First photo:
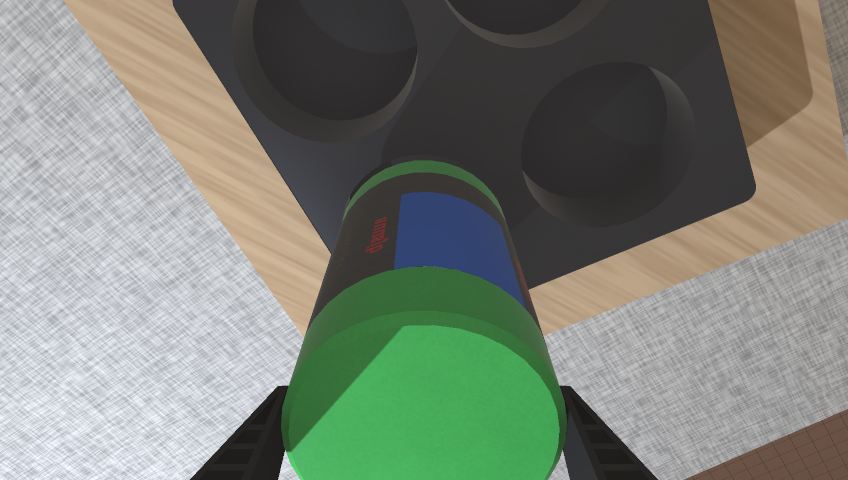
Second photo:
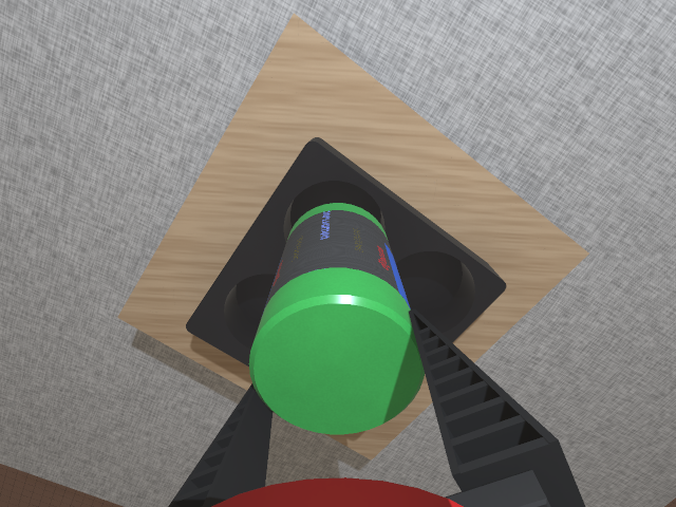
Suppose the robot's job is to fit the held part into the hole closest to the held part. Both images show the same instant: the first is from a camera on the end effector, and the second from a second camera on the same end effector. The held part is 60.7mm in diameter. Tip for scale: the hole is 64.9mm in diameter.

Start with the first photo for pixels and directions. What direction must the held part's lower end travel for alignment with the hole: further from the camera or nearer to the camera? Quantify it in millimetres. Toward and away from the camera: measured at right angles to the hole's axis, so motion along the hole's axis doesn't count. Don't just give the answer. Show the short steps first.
The first photo: leading end at (424, 238), hole at (422, 231)
The second photo: leading end at (337, 251), hole at (334, 231)
Let g be the gap along the axis, d the offset away from the first photo's camera, and s the offset to the right in the first photo
s ≈ 0.5 mm
In the first photo it looks 2.5 mm out along the axis: 0.44 g + 0.9 d = 2.5
In the second photo it looks 11.4 mm out along the axis: 0.31 g - 0.79 d + 0.53 s = 11.4
Solving: g = 19.1 mm, d = -6.6 mm
So: Further, 6.6 mm

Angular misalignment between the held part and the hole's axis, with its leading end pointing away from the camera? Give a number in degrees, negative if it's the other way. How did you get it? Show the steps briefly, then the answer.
If it were straight, the held part would be seen about 27° from end-on
It's seen about 24° from end-on
Its tail end leans 27 - 24 = 3° nearer to the camera, so its leading end points further from the camera
So: 3
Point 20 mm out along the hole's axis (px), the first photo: (422, 255)
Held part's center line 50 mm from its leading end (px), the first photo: (424, 307)
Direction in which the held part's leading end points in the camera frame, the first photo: [0.00, -0.41, 0.91]
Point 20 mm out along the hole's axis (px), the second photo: (333, 241)
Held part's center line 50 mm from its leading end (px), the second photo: (337, 293)
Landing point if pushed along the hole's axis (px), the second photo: (338, 240)
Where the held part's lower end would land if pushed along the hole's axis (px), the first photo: (424, 216)

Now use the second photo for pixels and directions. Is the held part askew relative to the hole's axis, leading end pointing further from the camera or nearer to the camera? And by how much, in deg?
Nearer, 3°

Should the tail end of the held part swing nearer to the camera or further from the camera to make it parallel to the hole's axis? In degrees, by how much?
Nearer, 3°
